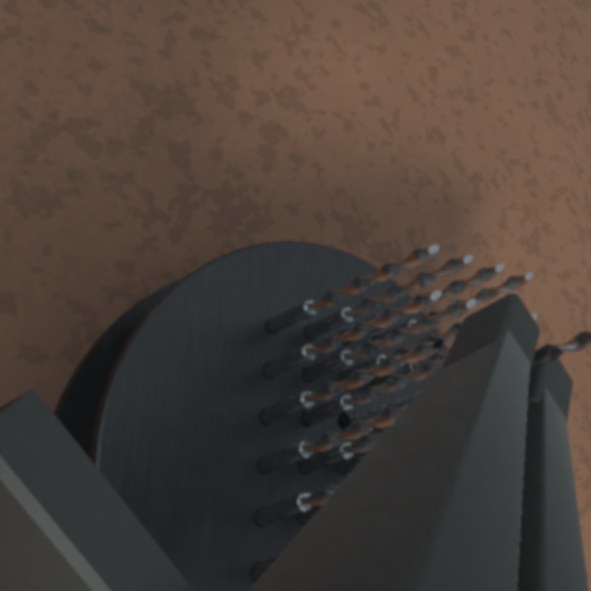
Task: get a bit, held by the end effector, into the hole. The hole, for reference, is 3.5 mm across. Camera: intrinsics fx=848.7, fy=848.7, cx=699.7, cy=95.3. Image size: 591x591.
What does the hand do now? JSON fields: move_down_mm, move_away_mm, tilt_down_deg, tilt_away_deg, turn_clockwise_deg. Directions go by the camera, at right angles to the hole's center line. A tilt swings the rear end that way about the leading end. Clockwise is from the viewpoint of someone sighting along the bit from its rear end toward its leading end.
{"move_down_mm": -1.2, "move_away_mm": 7.8, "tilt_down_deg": -1, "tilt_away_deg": 0, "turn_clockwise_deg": 0}
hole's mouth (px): [343, 421]
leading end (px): [356, 422]
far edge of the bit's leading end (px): [362, 420]
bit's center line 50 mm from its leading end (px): [558, 349]
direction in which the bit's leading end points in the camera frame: [-0.85, 0.39, 0.34]
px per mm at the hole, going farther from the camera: 4.0
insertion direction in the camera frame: [-0.84, 0.41, 0.35]
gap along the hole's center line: 11.7 mm
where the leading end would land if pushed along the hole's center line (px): [315, 439]
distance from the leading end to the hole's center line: 7.9 mm
